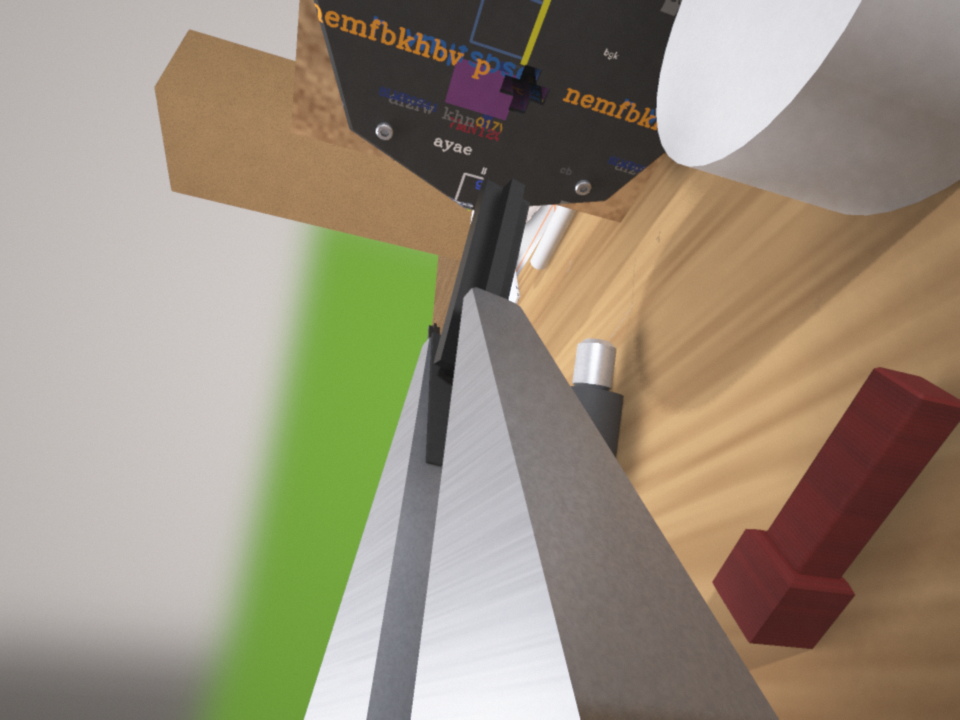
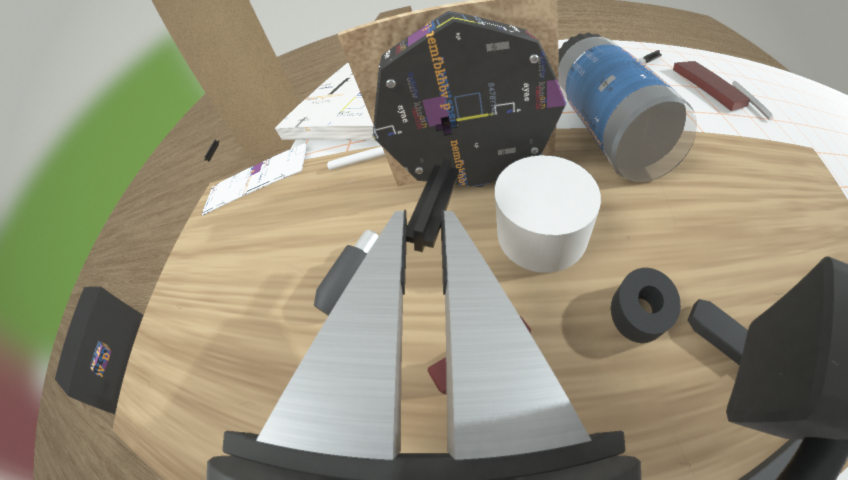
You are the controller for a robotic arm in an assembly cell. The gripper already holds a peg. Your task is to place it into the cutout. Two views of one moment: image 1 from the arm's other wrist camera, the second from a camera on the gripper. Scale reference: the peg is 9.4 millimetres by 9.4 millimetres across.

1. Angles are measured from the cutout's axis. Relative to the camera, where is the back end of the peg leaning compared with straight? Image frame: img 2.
Toward the camera

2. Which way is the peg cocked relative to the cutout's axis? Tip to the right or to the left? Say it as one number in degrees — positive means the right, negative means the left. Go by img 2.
18

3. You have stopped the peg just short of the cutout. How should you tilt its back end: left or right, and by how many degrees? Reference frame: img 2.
Right, 18°

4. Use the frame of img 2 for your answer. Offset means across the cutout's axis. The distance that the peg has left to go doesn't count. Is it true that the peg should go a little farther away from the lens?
Yes

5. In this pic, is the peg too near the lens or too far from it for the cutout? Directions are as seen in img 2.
Too near

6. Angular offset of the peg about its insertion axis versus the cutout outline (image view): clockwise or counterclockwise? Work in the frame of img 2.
clockwise

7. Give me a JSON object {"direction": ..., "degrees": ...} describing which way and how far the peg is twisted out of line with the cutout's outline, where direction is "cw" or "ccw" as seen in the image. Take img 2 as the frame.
{"direction": "cw", "degrees": 13}

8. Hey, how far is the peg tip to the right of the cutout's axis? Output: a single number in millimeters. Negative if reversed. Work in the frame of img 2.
-2.9

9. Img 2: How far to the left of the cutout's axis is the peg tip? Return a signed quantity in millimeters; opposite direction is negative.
2.9
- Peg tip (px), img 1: (505,194)
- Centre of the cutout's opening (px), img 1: (524,90)
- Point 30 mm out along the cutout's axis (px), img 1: (532,169)
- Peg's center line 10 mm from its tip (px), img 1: (494,239)
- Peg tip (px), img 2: (446,169)
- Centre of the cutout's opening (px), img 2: (446,126)
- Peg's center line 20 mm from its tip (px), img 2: (432,204)
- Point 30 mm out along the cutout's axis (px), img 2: (453,166)
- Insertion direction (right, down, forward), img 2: [-0.04, -0.80, 0.60]
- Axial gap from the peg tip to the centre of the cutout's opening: 36.4 mm
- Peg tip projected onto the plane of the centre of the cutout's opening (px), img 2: (438,119)
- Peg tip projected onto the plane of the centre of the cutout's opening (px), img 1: (501,96)

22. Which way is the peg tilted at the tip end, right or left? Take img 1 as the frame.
Right
